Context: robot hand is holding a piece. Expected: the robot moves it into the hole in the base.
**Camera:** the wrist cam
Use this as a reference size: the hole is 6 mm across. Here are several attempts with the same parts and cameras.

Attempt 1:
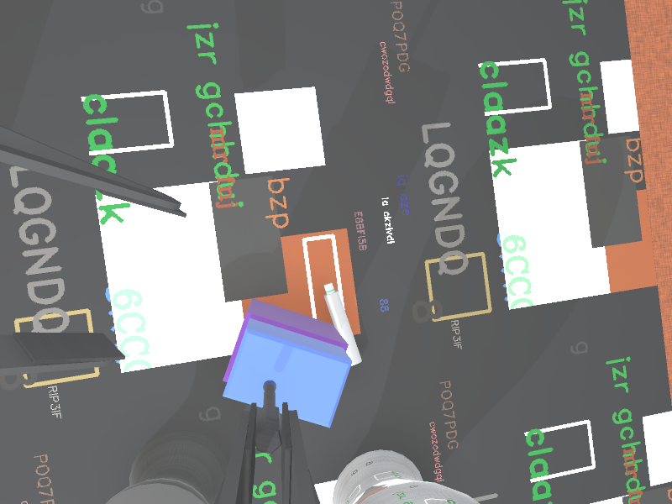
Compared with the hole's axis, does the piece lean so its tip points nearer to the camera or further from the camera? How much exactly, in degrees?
0.0 deg
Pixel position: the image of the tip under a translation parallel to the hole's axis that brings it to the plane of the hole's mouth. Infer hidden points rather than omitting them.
x=269, y=386
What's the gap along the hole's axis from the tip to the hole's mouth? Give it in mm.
4.9 mm

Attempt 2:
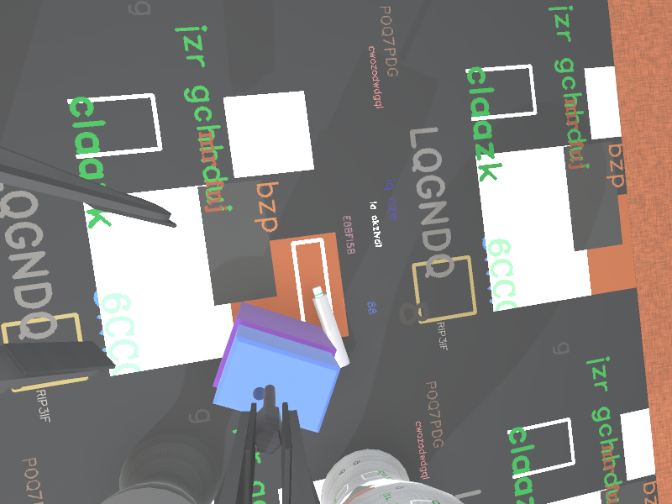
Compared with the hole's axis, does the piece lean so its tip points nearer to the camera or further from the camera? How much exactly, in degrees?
further, 1.1 deg
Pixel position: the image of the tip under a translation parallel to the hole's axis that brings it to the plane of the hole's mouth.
x=269, y=383
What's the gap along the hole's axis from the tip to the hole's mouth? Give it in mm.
9.2 mm

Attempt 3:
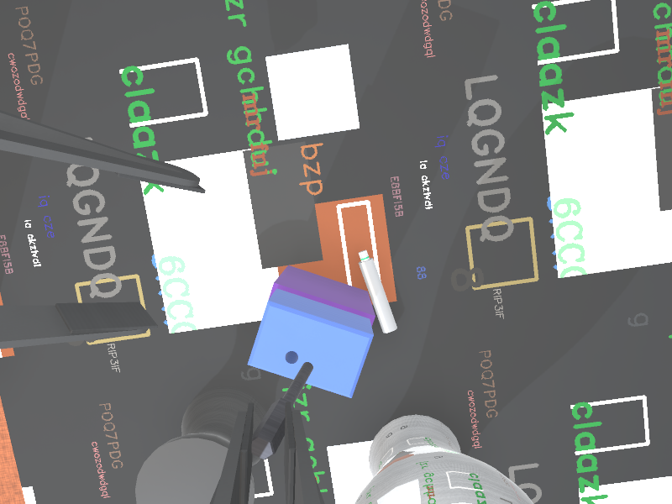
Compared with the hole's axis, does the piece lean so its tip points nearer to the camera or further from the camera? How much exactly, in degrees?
nearer, 11.7 deg
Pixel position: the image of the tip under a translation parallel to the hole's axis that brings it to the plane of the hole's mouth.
x=309, y=357
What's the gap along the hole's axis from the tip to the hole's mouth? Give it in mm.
12.4 mm

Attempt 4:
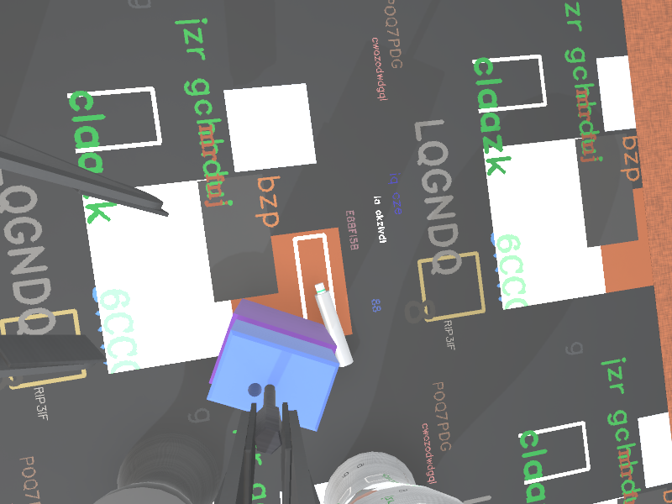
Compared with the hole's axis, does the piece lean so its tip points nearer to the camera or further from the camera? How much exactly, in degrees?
0.0 deg
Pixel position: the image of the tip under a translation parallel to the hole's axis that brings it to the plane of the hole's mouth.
x=269, y=388
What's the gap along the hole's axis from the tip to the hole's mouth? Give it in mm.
1.6 mm

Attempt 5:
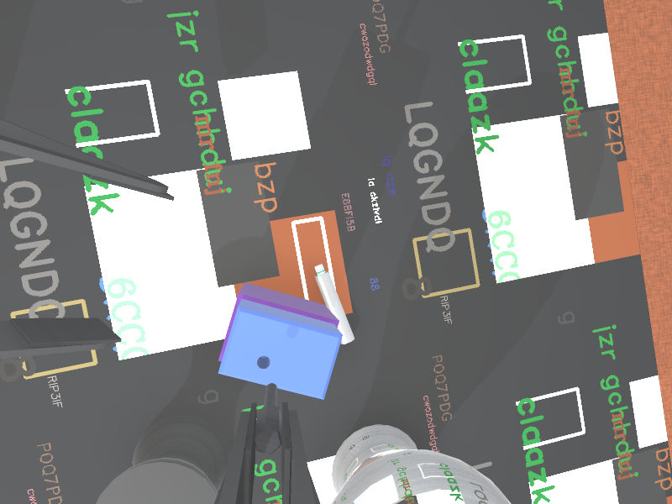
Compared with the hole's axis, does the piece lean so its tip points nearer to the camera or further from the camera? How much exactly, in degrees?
nearer, 0.1 deg
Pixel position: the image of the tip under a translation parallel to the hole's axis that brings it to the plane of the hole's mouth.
x=271, y=380
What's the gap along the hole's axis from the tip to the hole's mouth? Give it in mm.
Unclear from nearly end-on: about 0 to 19 mm. A look from the side would help.

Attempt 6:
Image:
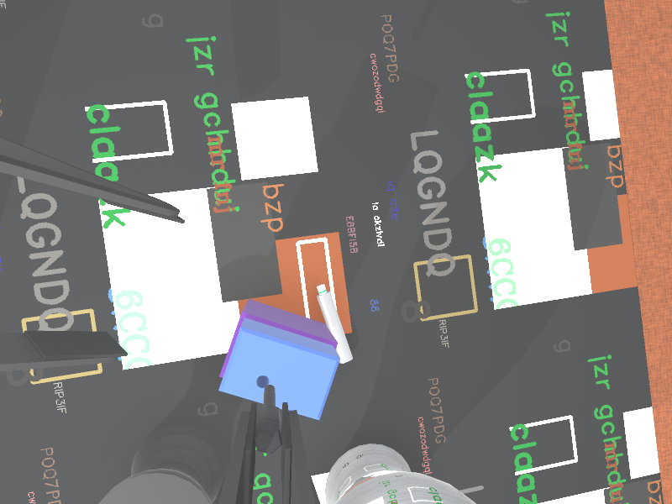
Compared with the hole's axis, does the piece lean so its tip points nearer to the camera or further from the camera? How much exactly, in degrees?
0.0 deg
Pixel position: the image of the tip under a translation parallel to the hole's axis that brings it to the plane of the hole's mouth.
x=270, y=377
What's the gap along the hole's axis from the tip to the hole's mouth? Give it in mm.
19.5 mm

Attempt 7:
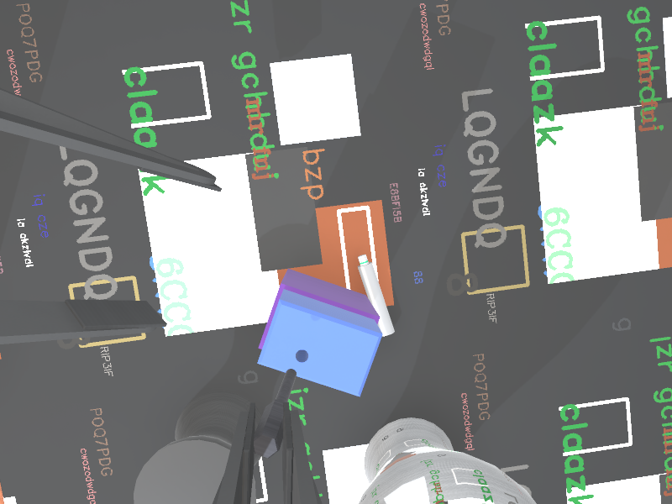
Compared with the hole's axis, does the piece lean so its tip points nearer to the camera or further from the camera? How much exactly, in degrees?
nearer, 6.0 deg
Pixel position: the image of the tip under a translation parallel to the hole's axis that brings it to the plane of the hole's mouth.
x=292, y=364
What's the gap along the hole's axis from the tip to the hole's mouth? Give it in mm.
12.8 mm

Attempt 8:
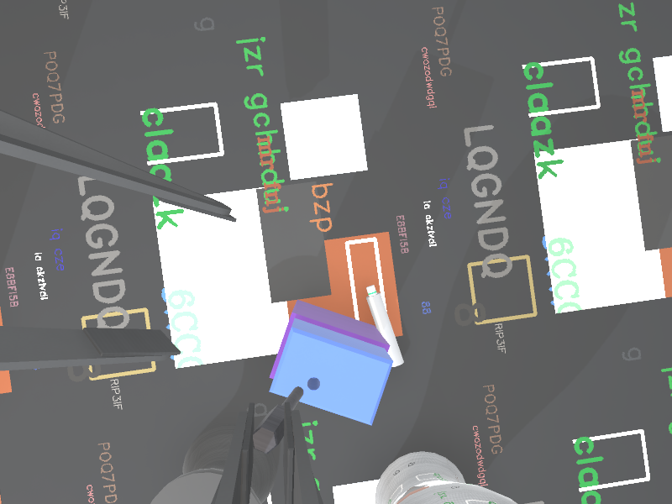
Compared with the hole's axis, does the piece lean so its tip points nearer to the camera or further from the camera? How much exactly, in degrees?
0.0 deg
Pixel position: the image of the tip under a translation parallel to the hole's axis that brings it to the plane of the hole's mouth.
x=299, y=383
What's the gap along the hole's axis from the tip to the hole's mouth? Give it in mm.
13.1 mm
